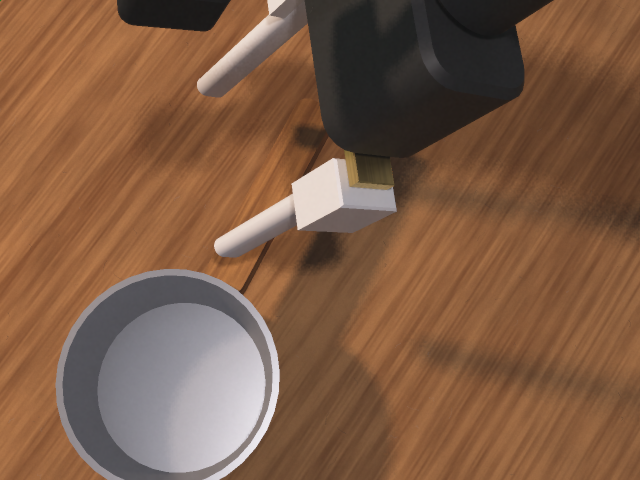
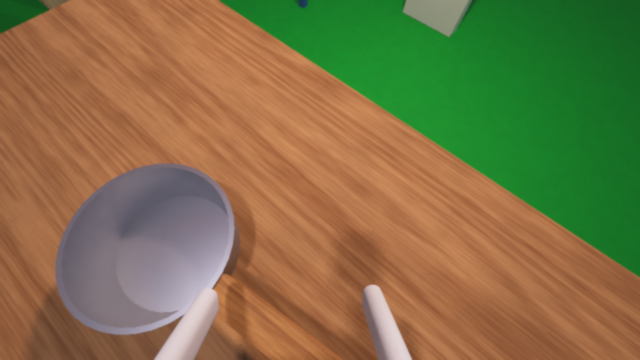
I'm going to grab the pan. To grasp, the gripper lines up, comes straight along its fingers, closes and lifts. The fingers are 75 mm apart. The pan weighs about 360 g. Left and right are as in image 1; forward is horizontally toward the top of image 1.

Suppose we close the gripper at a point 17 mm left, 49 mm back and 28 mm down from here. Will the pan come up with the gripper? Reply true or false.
false

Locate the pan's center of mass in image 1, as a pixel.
(185, 367)
